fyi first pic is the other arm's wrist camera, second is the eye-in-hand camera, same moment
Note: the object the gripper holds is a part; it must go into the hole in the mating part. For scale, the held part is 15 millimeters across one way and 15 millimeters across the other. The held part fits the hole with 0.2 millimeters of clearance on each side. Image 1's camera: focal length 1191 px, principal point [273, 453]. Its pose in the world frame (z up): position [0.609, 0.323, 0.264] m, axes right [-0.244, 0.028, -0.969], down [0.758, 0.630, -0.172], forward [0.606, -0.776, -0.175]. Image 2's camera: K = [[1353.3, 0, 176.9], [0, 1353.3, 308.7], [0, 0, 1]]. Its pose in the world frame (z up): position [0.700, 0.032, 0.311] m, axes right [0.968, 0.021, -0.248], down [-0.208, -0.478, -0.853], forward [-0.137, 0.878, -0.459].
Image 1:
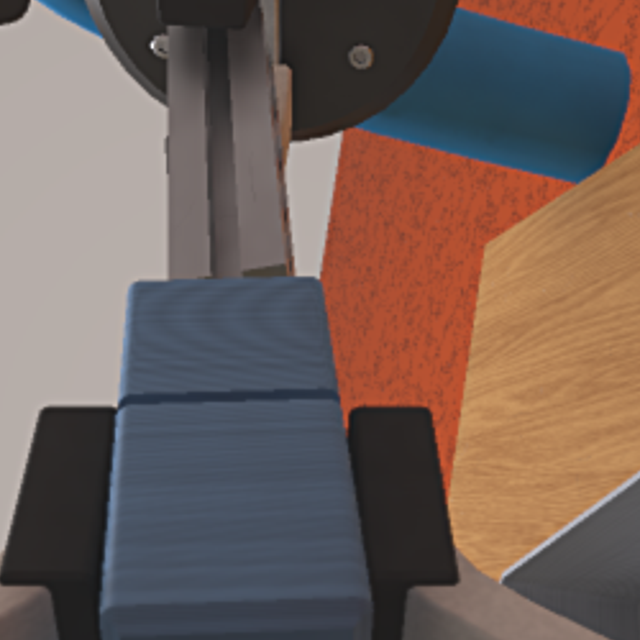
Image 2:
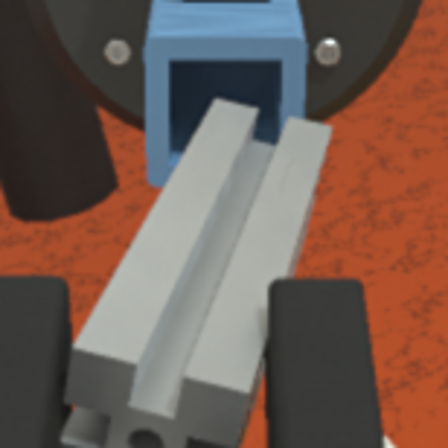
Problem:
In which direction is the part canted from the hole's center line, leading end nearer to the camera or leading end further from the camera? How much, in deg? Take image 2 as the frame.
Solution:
1° further
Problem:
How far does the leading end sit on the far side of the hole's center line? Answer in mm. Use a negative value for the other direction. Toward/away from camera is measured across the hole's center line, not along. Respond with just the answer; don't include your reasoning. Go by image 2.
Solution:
1.8
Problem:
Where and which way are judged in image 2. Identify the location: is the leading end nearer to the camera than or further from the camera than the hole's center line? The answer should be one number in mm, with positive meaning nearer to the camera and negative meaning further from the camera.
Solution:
-1.8
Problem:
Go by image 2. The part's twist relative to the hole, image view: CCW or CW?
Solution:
CW
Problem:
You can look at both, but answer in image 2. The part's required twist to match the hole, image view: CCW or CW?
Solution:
CCW
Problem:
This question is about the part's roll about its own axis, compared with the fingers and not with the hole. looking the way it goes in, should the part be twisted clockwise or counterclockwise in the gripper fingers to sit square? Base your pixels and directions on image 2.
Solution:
counterclockwise
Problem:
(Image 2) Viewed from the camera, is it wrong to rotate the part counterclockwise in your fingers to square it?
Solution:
No
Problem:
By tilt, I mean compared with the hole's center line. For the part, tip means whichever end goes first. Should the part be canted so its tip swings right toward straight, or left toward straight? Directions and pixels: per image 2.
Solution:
Left
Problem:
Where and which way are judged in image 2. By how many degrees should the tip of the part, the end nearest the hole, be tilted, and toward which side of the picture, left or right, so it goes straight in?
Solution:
10° to the left
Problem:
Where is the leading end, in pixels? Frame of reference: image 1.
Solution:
[237, 316]
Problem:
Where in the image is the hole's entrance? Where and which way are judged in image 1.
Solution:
[227, 359]
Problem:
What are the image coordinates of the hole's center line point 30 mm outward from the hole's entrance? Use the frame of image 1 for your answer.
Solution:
[223, 233]
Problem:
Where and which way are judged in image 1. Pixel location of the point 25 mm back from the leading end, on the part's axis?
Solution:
[230, 197]
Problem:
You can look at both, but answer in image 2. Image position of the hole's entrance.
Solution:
[224, 113]
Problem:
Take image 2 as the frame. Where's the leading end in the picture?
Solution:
[261, 167]
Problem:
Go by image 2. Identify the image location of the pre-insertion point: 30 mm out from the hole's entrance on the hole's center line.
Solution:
[225, 198]
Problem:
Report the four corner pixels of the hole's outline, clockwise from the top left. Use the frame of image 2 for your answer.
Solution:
[168, 59], [282, 59], [279, 167], [168, 166]
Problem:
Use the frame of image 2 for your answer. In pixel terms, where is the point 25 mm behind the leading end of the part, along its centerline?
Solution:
[228, 246]
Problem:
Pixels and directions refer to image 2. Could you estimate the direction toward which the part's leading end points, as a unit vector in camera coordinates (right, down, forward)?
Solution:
[0.20, -0.44, 0.87]
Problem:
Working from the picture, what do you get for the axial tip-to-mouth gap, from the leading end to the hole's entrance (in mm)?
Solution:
16.3
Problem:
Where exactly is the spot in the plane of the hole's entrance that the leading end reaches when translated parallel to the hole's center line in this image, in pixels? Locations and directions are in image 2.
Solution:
[258, 124]
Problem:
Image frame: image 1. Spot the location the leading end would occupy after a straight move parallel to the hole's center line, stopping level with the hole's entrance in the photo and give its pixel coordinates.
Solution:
[241, 391]
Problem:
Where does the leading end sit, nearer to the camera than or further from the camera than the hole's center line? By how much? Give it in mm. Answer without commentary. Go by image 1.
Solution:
4.7 mm further
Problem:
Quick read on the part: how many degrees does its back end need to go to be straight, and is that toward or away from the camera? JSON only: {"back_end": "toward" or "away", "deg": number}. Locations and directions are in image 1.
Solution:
{"back_end": "away", "deg": 10}
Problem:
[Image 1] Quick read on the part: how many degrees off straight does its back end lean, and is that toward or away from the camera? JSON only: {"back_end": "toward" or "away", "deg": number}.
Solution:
{"back_end": "toward", "deg": 10}
